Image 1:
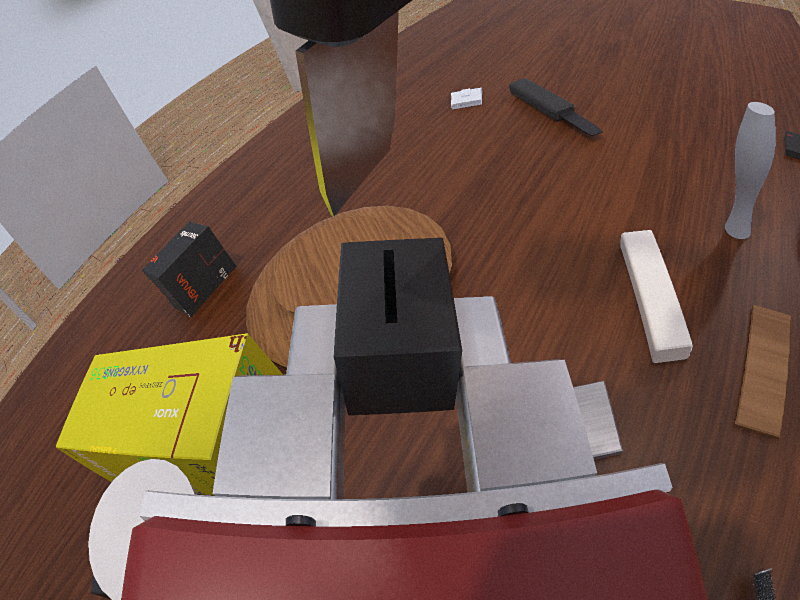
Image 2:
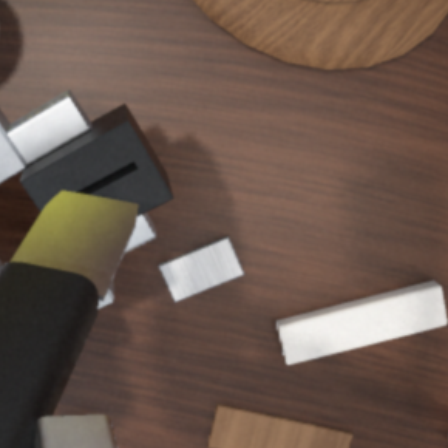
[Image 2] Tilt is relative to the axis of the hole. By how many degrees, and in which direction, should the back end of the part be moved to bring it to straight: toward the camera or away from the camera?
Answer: 12°, toward the camera
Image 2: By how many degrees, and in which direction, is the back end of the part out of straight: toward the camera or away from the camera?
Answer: 12°, away from the camera
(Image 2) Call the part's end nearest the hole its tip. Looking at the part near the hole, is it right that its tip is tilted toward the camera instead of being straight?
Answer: Yes
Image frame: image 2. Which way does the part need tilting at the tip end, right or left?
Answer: Left
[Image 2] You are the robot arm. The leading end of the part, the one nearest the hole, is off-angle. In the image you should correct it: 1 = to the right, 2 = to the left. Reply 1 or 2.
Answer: 2
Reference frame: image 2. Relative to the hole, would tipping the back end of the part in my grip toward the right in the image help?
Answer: Yes
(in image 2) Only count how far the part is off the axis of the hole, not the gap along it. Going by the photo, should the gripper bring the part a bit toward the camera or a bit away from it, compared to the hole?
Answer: A bit away from the camera, 4.6 mm.
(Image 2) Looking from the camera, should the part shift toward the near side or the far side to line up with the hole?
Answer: Far side
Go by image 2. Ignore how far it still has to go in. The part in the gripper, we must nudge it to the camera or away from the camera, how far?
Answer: Away from the camera, 4.6 mm.
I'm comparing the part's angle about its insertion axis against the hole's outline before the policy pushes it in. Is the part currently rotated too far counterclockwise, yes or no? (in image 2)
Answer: No.
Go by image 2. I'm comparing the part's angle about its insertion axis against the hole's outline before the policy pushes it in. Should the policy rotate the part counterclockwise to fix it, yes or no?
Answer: Yes.
